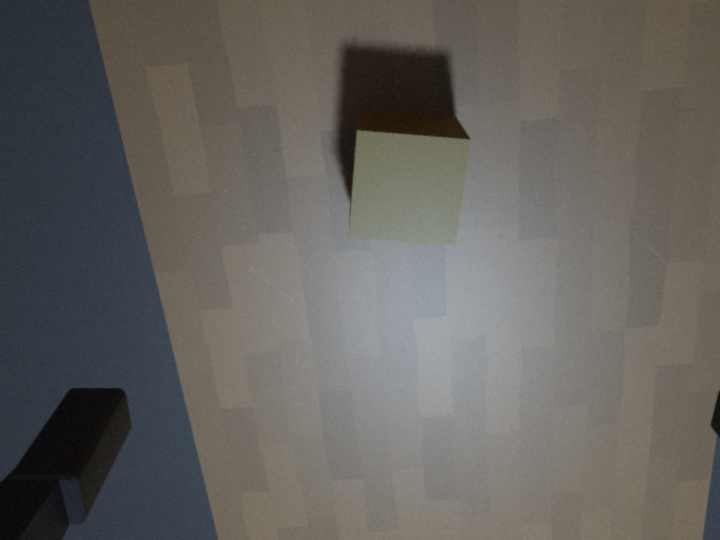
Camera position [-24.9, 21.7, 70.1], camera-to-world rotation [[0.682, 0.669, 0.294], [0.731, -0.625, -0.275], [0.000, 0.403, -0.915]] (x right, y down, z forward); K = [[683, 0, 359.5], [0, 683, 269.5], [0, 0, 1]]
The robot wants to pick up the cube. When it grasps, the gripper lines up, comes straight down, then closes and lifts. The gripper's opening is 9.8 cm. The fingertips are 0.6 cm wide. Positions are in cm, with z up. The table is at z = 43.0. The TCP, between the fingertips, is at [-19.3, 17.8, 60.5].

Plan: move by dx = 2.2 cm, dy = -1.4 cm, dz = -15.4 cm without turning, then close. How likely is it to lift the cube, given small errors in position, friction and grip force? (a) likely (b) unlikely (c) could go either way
c
